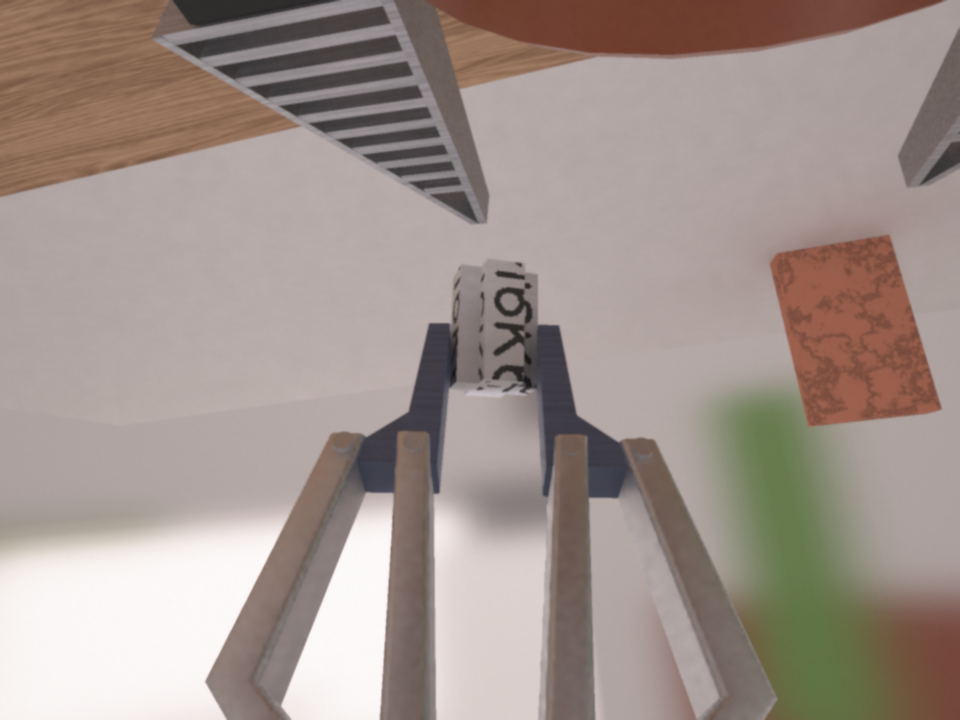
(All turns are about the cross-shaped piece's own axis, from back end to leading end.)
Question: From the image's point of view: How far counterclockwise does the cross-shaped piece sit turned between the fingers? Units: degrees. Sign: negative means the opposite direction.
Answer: -15
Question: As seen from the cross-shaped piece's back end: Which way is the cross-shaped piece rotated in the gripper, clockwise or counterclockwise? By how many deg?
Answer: clockwise, 15°
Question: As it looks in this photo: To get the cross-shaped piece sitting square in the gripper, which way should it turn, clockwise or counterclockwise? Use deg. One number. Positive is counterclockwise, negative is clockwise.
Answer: 15
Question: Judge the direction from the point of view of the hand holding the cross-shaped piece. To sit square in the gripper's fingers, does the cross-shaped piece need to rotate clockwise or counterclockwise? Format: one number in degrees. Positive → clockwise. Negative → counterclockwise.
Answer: -15
